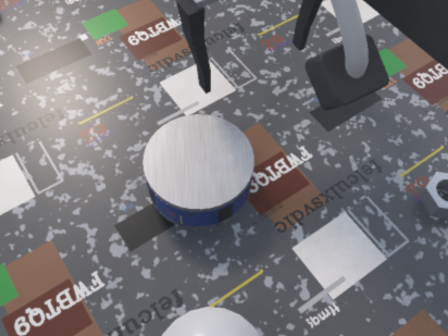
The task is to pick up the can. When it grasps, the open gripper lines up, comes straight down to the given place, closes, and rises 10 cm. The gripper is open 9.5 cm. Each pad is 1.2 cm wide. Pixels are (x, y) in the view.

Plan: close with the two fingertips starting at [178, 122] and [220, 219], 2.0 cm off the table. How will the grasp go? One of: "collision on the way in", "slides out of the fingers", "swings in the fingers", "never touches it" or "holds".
holds
